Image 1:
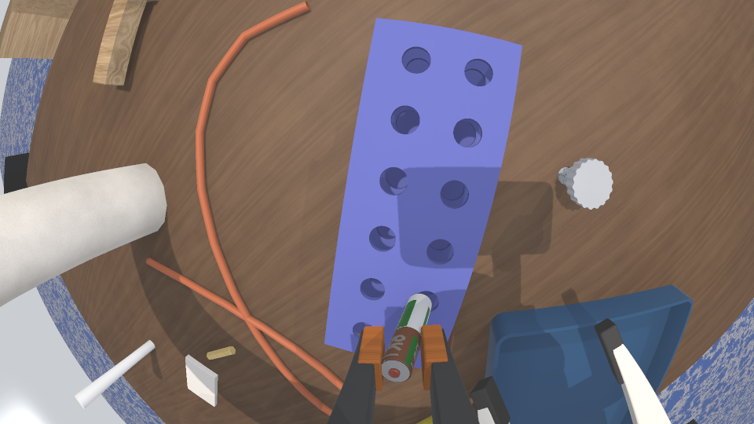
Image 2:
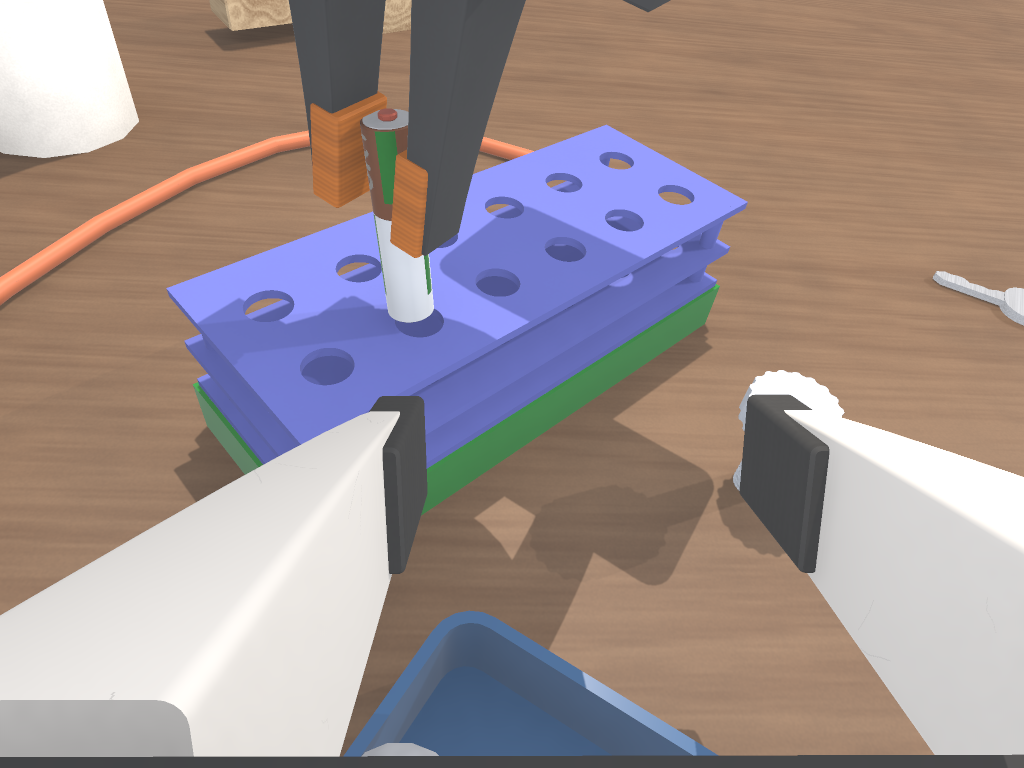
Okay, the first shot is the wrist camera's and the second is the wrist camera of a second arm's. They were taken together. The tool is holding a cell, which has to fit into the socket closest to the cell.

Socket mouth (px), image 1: [426, 302]
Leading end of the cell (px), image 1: [419, 303]
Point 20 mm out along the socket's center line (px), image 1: [423, 328]
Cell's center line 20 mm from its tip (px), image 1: [410, 329]
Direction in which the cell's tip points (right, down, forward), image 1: [0.30, -0.23, 0.93]
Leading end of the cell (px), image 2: [411, 309]
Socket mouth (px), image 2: [419, 320]
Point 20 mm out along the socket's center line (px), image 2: [419, 248]
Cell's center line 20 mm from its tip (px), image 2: [401, 232]
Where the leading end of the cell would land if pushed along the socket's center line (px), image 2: [411, 315]
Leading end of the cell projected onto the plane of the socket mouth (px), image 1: [420, 301]
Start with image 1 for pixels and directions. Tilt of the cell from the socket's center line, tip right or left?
Right
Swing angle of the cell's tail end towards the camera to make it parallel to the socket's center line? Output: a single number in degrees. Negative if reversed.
0
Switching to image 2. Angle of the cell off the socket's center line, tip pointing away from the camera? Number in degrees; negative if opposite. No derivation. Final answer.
-5
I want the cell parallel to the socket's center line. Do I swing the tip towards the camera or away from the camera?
Away
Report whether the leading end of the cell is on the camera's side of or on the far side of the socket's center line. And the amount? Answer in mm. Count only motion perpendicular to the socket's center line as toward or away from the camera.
2 mm to the far side
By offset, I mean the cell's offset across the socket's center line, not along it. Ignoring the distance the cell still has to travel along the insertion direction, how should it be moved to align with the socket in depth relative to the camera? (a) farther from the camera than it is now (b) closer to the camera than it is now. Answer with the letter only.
b
